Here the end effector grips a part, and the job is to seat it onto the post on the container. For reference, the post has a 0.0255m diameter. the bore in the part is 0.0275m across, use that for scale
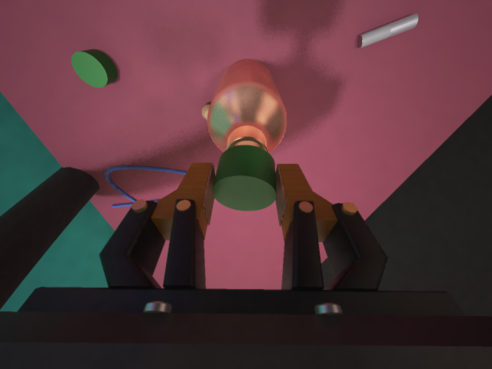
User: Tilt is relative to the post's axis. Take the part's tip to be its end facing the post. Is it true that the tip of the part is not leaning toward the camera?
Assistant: No
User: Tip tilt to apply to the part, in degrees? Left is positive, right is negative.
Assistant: +4.0°
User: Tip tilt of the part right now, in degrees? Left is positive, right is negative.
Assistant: -4.0°
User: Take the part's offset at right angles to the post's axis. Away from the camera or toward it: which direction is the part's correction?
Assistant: Away from the camera.
